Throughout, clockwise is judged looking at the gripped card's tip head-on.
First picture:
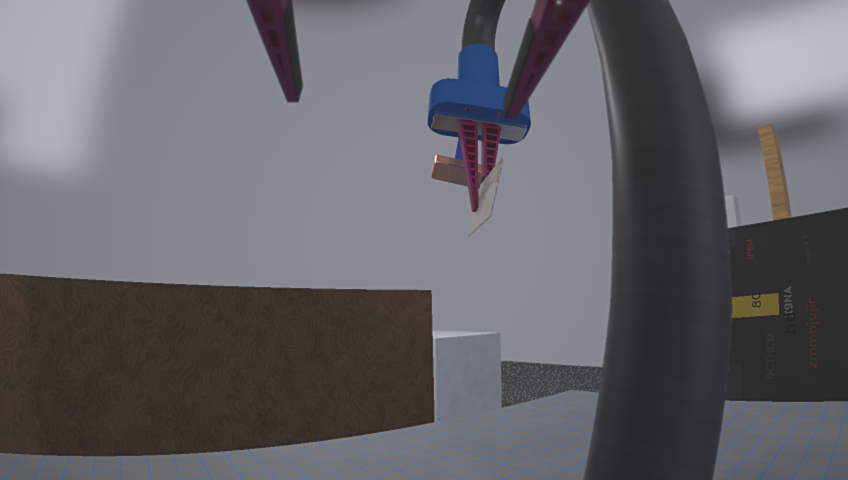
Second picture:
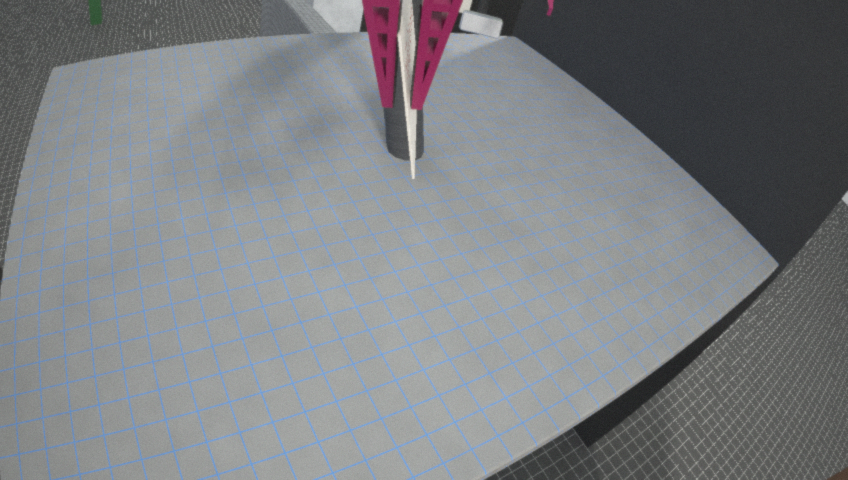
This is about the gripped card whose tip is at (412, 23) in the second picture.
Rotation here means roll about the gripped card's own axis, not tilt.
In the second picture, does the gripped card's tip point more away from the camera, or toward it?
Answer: Away
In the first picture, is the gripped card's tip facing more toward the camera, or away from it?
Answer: Toward
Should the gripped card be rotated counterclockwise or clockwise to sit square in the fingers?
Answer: Counterclockwise
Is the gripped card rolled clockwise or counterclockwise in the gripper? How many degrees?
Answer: Clockwise, 9°
